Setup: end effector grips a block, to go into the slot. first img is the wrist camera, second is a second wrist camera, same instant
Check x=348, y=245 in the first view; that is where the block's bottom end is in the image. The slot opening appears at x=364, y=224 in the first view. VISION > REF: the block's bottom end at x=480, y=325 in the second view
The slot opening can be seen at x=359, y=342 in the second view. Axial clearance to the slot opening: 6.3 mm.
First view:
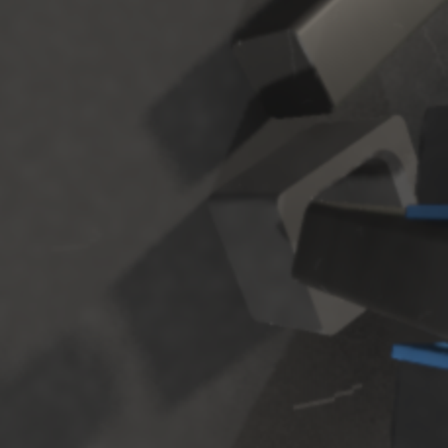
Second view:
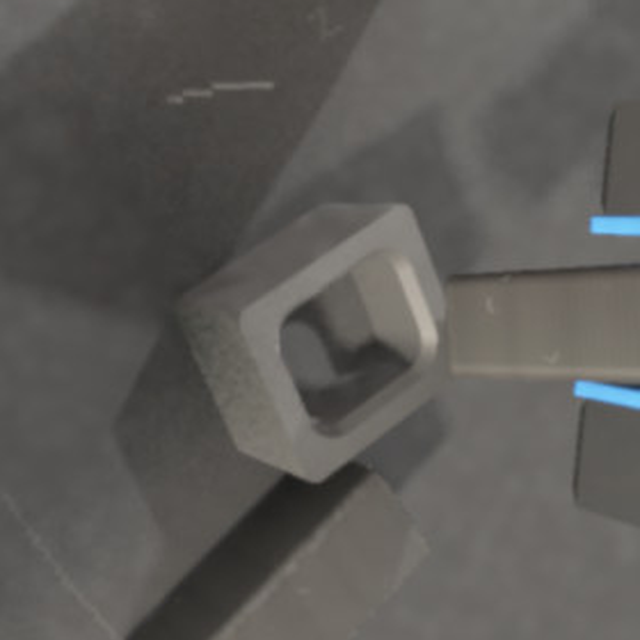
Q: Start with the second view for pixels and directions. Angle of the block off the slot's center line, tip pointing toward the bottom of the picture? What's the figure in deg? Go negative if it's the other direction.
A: 10.4
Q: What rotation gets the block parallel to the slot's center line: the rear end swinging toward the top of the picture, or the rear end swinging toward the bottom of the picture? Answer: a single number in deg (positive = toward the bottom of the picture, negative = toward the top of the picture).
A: 10.4
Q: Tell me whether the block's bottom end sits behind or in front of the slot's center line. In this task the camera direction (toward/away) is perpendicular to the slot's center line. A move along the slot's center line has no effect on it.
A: behind
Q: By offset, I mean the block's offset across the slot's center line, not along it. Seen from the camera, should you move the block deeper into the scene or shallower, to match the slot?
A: Shallower
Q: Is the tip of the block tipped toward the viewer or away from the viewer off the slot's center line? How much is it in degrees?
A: toward, 12.0°
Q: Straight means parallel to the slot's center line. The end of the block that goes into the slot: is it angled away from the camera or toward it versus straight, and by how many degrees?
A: Toward the camera, 12.0°
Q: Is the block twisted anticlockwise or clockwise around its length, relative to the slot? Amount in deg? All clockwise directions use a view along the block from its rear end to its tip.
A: clockwise, 32.0°
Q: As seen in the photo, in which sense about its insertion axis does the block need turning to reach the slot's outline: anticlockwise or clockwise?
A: anticlockwise
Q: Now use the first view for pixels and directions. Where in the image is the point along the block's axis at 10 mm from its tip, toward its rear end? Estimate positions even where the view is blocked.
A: x=407, y=261
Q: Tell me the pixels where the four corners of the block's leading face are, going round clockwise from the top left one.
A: x=305, y=199, x=409, y=207, x=388, y=289, x=287, y=281
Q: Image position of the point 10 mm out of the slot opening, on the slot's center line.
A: x=435, y=227
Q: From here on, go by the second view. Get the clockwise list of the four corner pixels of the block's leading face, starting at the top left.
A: x=442, y=274, x=510, y=278, x=516, y=374, x=448, y=378
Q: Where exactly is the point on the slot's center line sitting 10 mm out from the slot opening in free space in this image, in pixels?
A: x=431, y=357
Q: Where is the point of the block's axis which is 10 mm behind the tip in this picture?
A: x=579, y=324
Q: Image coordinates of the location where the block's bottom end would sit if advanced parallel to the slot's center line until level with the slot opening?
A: x=434, y=318
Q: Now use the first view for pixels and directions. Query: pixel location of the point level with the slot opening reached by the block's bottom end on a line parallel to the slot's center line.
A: x=306, y=242
